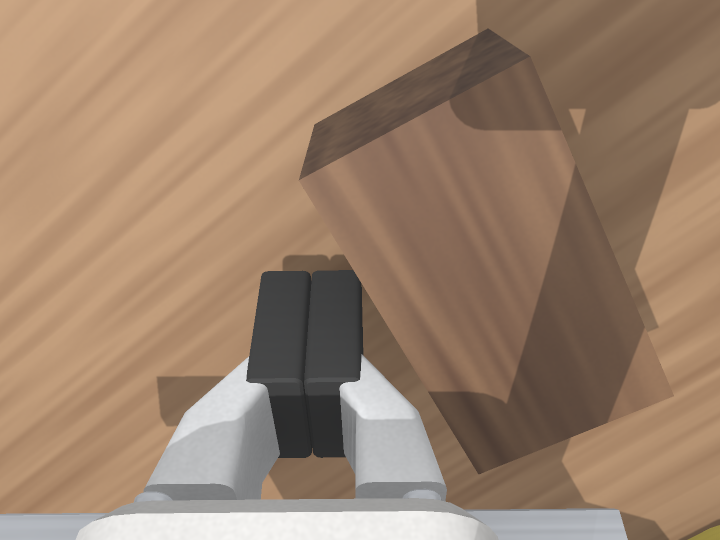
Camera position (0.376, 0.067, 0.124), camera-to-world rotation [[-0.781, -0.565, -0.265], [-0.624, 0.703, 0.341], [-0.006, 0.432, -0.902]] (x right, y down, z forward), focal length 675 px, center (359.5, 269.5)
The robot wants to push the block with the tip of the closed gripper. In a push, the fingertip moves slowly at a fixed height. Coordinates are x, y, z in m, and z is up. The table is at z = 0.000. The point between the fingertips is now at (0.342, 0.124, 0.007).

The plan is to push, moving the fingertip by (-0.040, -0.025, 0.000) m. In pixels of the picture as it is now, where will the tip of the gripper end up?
(549, 335)

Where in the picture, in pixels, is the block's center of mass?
(483, 251)

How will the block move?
It slides, and turns counterclockwise by about 40° (seen from above).

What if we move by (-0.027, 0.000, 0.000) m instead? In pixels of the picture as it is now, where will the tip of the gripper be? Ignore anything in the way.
(419, 383)

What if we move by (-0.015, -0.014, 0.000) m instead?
(420, 304)
